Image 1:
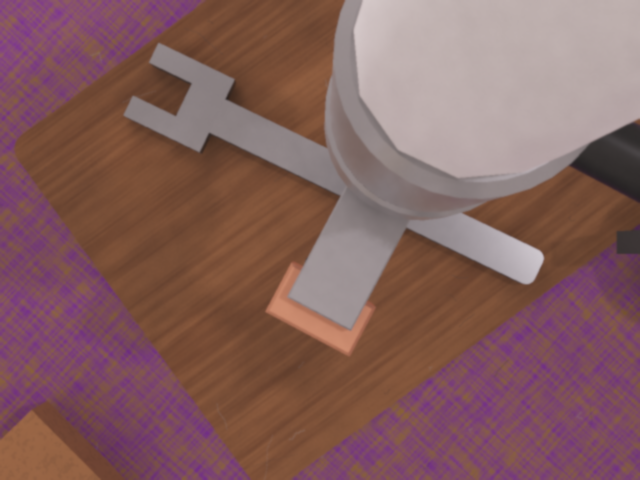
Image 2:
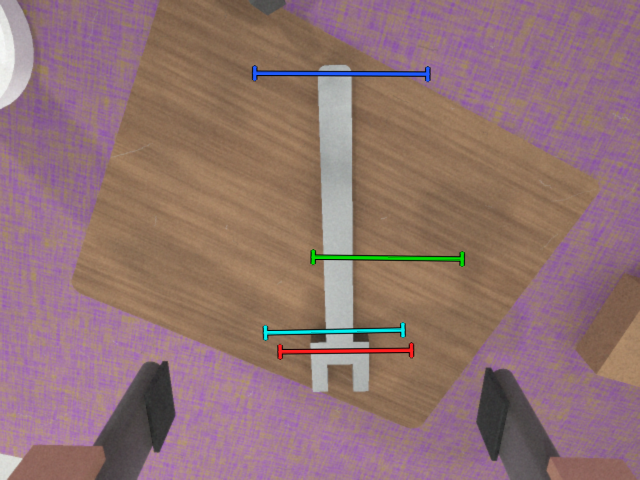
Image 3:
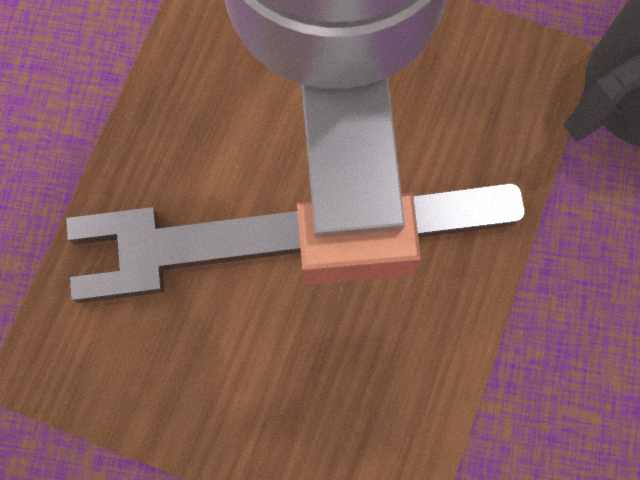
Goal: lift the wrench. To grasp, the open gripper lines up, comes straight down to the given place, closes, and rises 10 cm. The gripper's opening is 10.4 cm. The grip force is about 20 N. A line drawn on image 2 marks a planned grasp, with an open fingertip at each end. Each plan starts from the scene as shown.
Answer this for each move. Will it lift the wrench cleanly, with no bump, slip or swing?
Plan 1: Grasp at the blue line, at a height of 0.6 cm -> No
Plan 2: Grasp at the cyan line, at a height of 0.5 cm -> No
